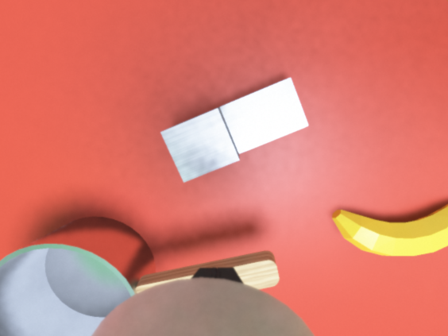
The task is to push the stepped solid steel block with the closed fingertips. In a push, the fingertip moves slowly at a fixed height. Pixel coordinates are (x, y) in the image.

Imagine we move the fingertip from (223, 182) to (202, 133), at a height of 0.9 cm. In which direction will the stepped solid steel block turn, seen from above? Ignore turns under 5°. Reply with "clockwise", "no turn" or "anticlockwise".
clockwise
